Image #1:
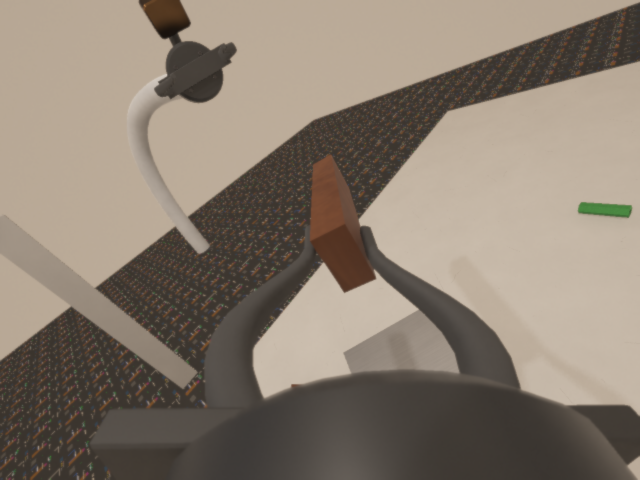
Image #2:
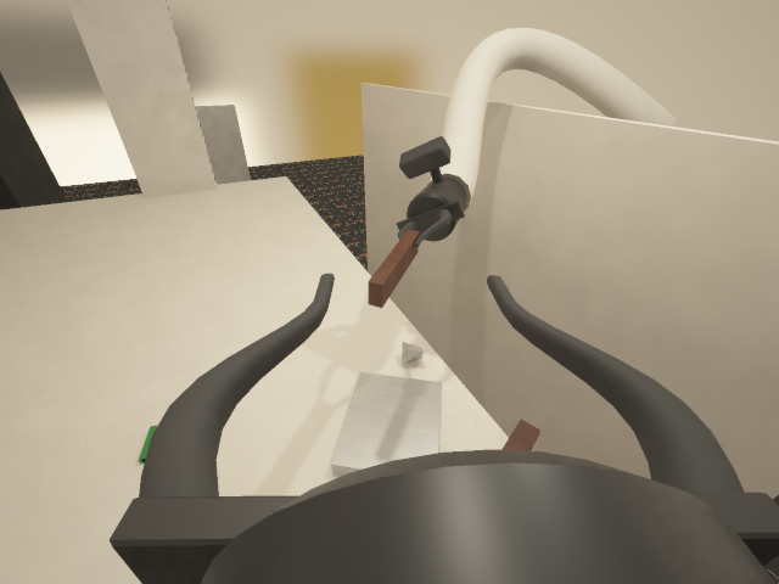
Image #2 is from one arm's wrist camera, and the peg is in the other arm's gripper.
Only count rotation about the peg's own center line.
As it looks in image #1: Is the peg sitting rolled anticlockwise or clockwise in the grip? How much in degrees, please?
anticlockwise, 31 deg
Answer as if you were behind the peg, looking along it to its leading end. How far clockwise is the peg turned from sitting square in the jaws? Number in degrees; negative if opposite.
-31
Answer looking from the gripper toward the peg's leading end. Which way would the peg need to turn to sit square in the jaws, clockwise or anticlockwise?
clockwise
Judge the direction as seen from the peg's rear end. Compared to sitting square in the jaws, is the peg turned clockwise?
no
